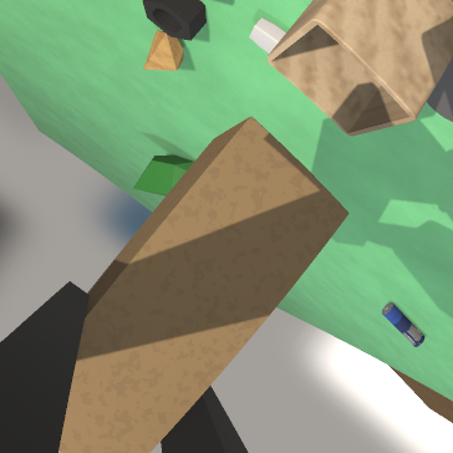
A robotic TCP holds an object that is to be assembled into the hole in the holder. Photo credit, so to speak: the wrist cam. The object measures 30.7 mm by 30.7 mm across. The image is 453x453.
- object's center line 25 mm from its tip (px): (214, 247)
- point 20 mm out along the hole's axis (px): (297, 137)
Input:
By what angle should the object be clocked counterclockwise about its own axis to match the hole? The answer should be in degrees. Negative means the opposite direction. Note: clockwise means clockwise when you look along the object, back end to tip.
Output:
0
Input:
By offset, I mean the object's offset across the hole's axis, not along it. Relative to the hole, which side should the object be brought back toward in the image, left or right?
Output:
Left
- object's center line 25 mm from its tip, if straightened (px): (217, 249)
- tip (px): (276, 170)
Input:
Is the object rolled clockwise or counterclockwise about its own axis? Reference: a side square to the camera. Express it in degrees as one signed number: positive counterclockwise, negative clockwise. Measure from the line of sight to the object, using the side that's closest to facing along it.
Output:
-14
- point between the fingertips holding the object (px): (124, 351)
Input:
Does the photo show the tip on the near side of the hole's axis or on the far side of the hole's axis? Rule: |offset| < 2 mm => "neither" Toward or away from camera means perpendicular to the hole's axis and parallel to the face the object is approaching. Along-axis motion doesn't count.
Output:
near side
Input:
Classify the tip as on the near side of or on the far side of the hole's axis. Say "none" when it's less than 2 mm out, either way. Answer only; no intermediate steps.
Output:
near side
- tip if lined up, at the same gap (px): (272, 171)
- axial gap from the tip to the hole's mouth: 32 mm
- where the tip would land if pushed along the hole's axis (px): (341, 82)
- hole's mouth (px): (335, 85)
